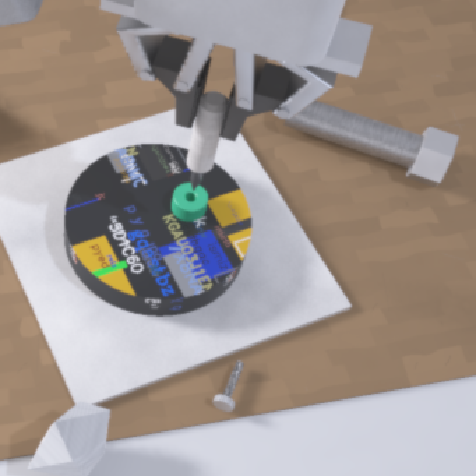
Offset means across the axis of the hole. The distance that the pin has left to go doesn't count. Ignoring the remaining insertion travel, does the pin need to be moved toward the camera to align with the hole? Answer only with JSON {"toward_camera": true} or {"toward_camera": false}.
{"toward_camera": false}
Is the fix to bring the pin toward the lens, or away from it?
Away from the lens, 13.3 mm.
